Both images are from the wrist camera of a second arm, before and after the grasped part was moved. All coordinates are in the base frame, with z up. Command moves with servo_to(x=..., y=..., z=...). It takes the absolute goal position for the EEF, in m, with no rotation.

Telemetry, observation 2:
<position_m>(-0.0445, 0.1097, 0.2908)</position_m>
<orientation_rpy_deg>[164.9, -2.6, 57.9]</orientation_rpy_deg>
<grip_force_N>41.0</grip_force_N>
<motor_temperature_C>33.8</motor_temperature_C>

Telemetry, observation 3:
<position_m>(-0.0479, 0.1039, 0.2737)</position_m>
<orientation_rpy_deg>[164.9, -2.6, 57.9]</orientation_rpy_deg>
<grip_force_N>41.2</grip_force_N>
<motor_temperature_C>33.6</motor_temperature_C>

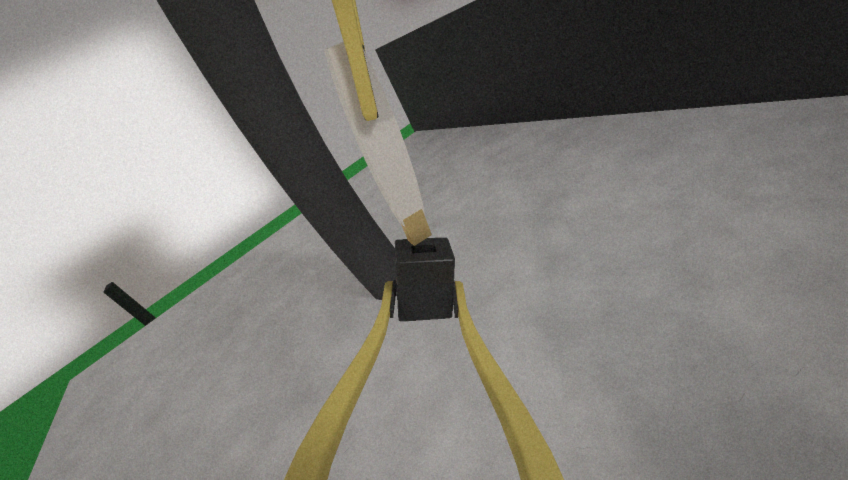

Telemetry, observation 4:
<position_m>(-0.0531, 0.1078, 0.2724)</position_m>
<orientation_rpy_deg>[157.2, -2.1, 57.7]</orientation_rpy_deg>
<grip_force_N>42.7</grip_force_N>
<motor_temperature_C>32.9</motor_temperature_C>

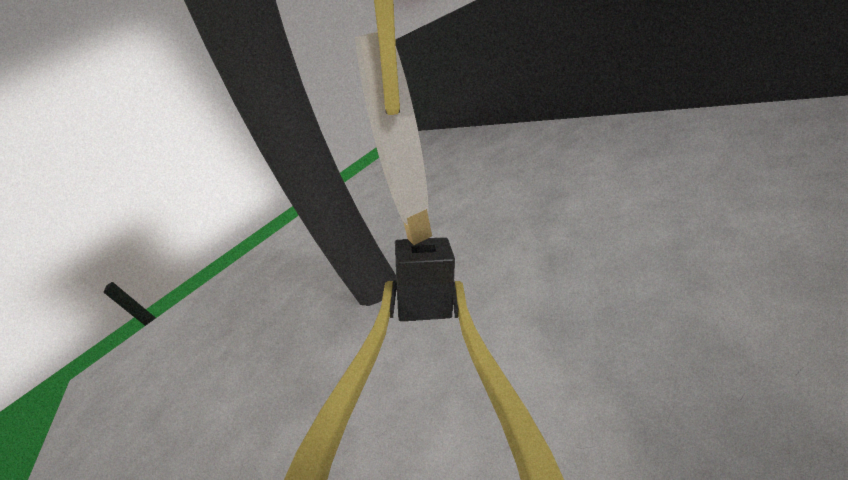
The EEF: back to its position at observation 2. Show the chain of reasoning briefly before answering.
Now at (-0.0531, 0.1078, 0.2724)
Move by (0.0086, 0.0019, 0.0184)
x: -0.0531 + 0.0086 = -0.0445
y: 0.1078 + 0.0019 = 0.1097
z: 0.2724 + 0.0184 = 0.2908
So: servo_to(x=-0.0445, y=0.1097, z=0.2908)

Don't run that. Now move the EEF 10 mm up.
servo_to(x=-0.0531, y=0.1078, z=0.2824)

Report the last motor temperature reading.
32.9 C
